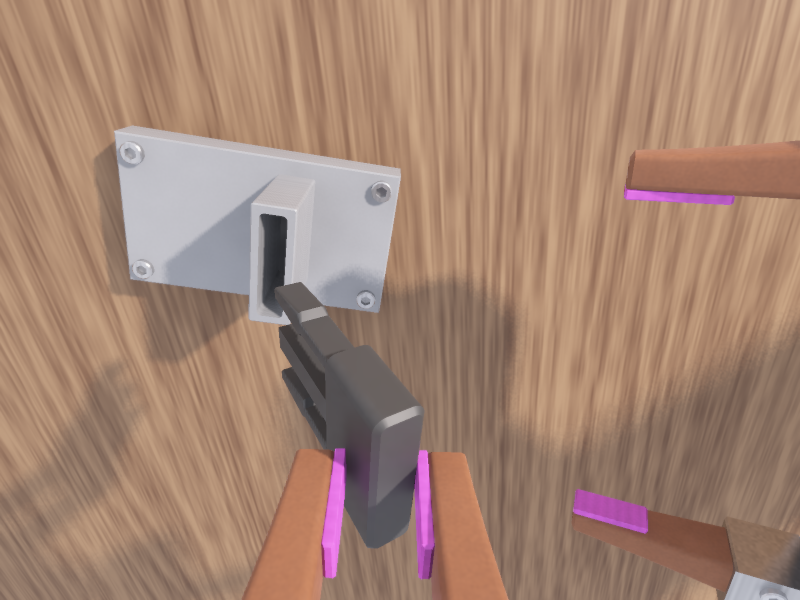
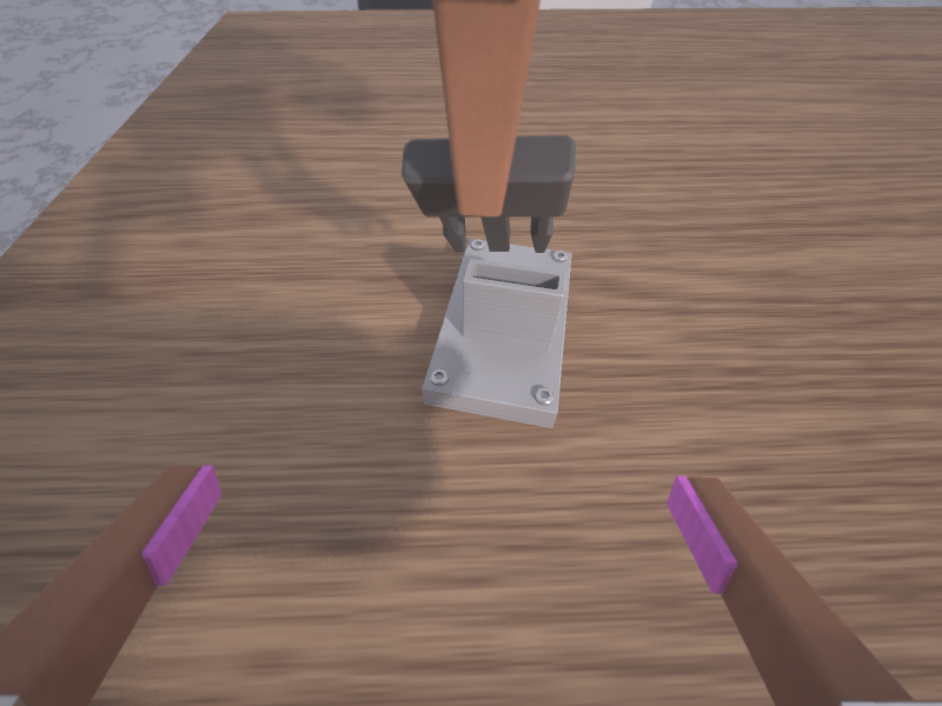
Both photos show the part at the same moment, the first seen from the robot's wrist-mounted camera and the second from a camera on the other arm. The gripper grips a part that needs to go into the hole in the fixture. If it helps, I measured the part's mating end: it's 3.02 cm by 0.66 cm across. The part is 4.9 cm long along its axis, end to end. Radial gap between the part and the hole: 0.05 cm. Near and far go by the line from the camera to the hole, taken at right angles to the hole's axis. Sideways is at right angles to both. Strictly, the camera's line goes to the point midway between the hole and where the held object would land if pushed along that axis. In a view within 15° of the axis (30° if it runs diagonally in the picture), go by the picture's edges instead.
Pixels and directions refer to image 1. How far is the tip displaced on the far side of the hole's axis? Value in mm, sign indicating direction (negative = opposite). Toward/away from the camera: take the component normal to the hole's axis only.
1.8
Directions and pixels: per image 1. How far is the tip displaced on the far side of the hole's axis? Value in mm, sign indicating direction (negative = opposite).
1.8
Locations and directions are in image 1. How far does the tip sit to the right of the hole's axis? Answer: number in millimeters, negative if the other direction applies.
11.3
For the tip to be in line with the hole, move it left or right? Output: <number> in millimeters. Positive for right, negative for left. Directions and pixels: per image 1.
-11.3
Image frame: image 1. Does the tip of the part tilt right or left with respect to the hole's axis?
Left
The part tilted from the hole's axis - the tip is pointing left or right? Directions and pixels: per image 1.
Left
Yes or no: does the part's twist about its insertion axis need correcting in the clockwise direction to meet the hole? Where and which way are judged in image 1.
Yes
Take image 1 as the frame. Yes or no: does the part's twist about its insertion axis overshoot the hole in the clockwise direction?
No
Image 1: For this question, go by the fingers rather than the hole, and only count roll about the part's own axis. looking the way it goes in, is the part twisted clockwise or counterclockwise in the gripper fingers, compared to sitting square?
clockwise
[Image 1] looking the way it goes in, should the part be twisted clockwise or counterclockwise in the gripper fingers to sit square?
counterclockwise
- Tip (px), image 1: (291, 332)
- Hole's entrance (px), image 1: (271, 268)
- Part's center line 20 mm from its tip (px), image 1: (325, 383)
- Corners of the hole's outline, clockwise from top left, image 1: (259, 212), (287, 217), (282, 318), (256, 315)
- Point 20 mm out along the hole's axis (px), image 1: (252, 302)
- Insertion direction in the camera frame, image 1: [-0.01, -0.46, 0.89]
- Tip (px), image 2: (499, 242)
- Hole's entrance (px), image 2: (514, 276)
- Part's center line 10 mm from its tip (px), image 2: (497, 230)
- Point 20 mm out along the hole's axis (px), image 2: (520, 231)
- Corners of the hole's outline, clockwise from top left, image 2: (474, 262), (559, 275), (558, 290), (470, 276)
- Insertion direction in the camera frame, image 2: [0.00, 0.62, 0.78]
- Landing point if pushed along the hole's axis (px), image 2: (495, 294)
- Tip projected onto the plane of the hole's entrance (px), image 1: (307, 290)
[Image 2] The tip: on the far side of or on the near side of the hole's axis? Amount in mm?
9.8 mm to the near side
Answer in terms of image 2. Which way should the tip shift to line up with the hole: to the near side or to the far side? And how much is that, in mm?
9.8 mm to the far side
